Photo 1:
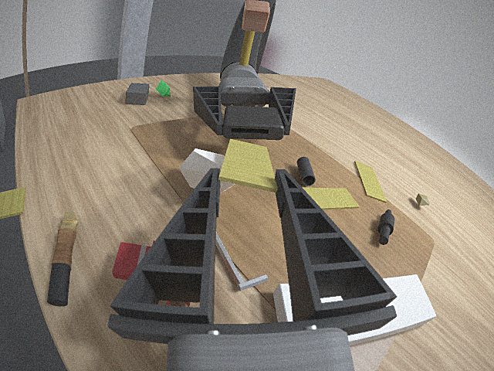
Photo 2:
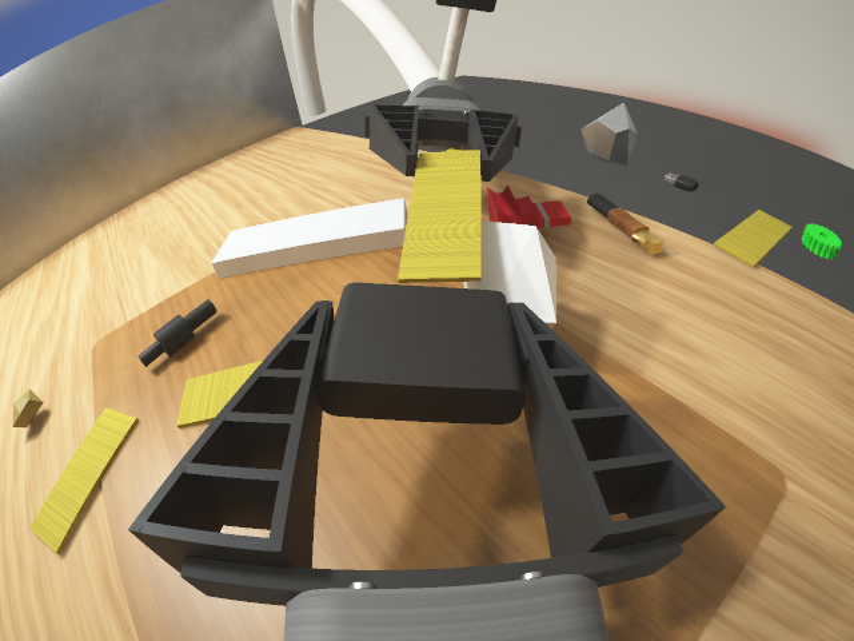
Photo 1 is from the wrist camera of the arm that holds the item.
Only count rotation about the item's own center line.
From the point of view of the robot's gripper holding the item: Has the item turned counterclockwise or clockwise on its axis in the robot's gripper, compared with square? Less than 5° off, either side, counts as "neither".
clockwise

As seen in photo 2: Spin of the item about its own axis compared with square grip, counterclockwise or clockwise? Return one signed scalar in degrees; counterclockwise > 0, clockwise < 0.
11.0

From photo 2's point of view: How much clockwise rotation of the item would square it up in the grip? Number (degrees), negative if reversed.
11.0

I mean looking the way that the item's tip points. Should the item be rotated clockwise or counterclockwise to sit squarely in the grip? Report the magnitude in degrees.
counterclockwise, 11.0°
